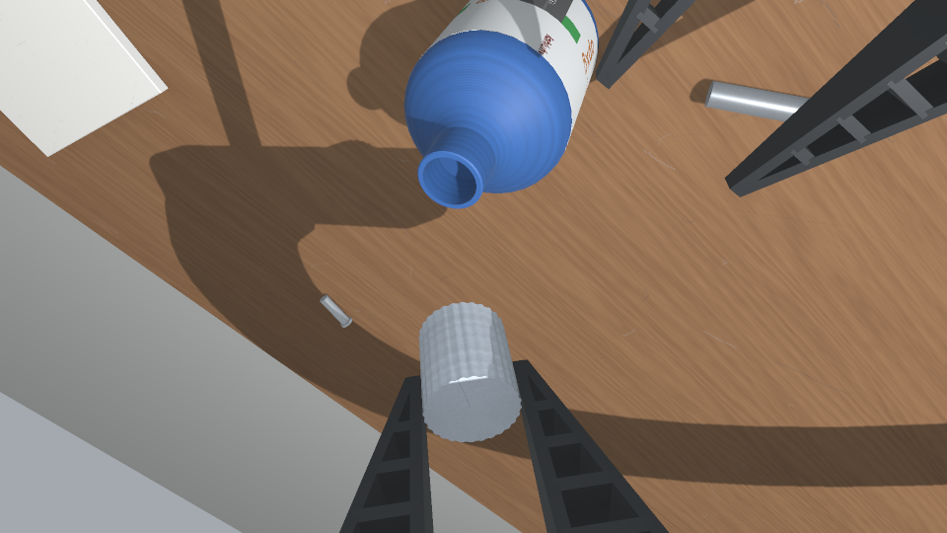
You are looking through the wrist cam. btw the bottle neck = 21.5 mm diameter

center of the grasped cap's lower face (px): [461, 335]
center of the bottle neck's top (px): [449, 181]
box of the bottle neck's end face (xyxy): [418, 153, 480, 208]
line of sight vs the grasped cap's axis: 43°
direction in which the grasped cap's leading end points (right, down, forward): [-0.11, -0.57, 0.81]
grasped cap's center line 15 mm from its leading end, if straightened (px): [445, 374]
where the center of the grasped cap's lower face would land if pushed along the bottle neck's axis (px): [490, 264]
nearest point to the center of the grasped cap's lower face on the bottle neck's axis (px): [410, 249]
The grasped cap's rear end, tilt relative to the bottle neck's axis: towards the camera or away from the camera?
towards
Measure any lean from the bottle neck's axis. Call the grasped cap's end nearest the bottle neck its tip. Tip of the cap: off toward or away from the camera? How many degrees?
Away, 17°
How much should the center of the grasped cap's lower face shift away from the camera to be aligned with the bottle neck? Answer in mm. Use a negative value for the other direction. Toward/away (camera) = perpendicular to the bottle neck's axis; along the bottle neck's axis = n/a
-25.4
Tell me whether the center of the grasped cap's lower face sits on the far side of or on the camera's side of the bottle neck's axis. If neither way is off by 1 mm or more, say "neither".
far side
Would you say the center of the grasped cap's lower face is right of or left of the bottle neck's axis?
right
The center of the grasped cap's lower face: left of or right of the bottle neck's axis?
right
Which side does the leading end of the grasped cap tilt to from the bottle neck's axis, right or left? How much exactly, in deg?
19° left
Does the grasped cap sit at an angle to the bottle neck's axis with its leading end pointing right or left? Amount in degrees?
19° left
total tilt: 25°
